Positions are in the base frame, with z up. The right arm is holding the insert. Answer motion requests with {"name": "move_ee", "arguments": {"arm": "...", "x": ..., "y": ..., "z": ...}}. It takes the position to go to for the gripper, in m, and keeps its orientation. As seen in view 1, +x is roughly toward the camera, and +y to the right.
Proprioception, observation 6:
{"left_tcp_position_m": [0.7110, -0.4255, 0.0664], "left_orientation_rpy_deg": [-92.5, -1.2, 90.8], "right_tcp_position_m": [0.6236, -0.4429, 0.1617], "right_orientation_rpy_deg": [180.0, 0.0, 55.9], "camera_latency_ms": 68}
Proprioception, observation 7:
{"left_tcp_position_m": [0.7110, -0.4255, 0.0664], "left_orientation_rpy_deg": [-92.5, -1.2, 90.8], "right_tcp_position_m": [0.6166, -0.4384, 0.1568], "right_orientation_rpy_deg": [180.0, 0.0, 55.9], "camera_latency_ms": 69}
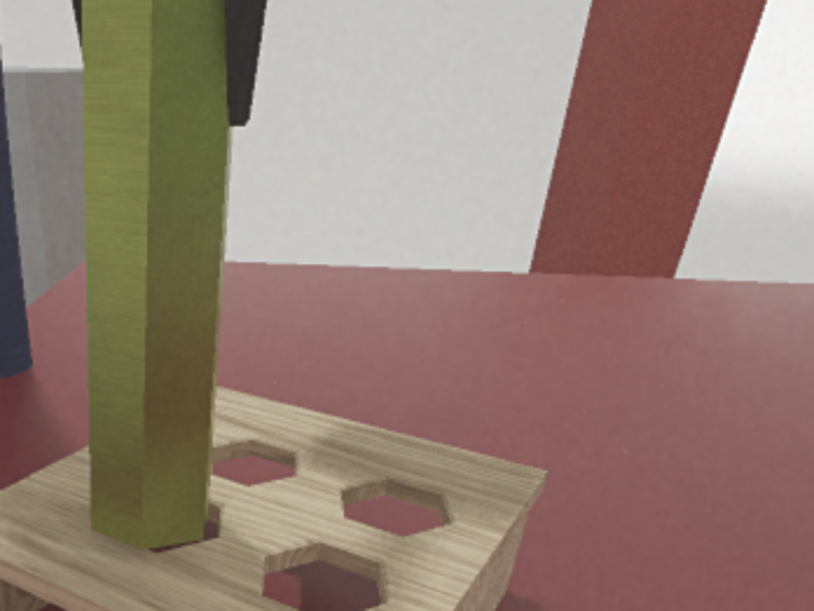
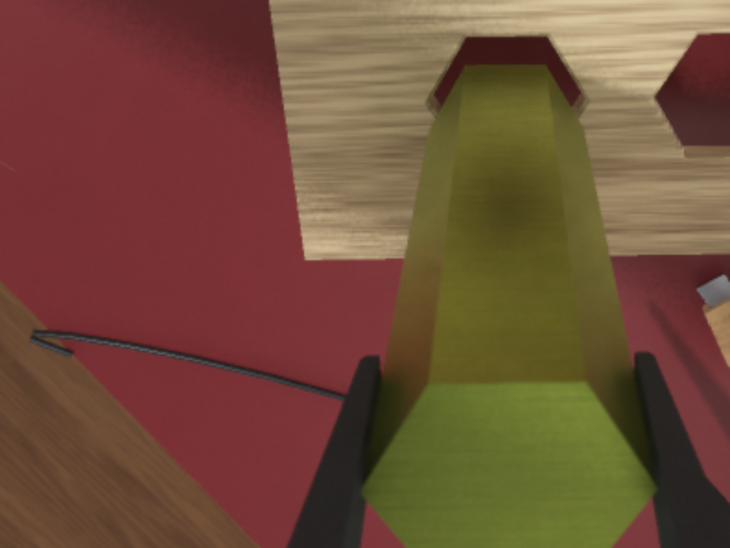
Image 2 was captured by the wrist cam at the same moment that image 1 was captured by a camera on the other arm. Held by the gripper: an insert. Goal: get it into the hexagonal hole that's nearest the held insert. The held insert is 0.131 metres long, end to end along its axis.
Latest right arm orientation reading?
[180.0, 0.0, 55.9]
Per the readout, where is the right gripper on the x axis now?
0.6166
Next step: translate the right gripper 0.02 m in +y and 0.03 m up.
{"name": "move_ee", "arguments": {"arm": "right", "x": 0.6166, "y": -0.4184, "z": 0.1868}}
